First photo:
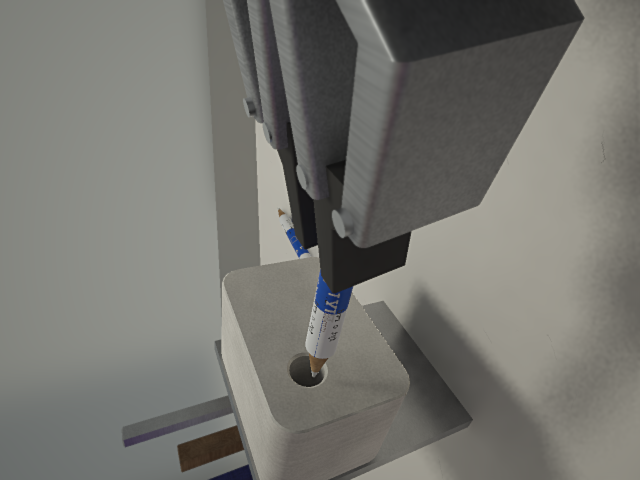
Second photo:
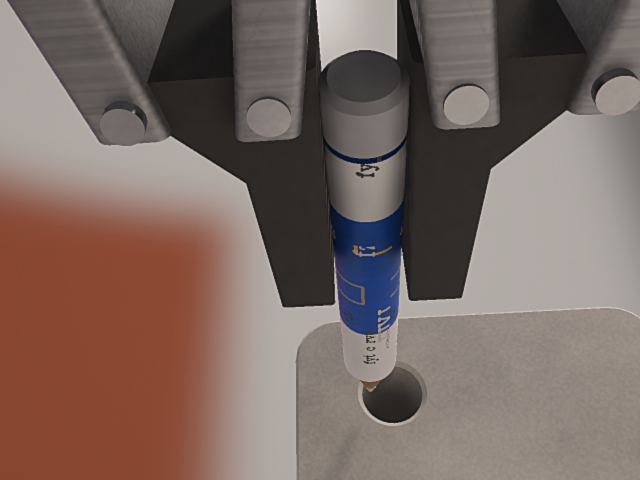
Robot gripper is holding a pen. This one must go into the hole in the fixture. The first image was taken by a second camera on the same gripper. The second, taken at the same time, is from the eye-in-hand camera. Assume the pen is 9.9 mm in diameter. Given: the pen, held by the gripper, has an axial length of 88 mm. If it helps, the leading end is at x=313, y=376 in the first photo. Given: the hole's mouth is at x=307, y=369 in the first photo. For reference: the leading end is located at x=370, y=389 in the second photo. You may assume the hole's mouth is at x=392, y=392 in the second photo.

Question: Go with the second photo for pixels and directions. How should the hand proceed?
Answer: Shift the pen 5 mm right. Then slide it straight in.
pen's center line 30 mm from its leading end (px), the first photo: x=328, y=315
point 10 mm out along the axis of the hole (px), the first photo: x=311, y=351
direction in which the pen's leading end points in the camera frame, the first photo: [-0.15, 0.79, 0.59]
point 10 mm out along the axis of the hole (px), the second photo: x=393, y=373
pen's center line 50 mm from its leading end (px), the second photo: x=367, y=263
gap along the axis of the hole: 2 mm
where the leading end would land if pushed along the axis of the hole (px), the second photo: x=370, y=393
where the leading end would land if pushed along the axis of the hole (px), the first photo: x=312, y=380
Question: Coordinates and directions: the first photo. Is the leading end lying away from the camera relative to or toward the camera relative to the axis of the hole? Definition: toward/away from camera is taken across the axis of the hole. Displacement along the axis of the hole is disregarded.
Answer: toward
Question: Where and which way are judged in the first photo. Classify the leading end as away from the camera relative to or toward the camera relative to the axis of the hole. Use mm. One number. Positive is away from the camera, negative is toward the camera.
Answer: -4
